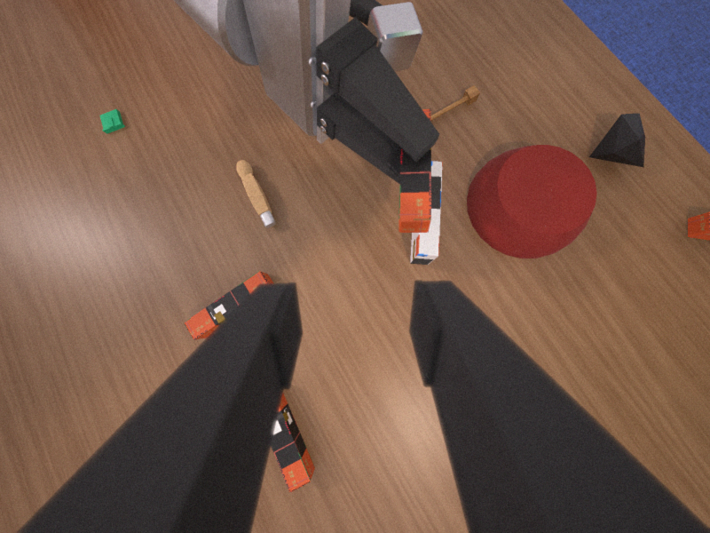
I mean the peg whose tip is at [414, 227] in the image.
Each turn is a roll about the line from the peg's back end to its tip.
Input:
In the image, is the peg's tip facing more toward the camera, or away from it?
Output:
Toward
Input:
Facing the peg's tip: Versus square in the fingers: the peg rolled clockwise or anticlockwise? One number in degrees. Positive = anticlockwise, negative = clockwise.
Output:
17
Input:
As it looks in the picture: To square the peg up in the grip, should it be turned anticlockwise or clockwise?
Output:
Clockwise
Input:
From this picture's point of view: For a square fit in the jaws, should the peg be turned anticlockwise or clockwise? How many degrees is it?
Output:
Clockwise, 17 degrees
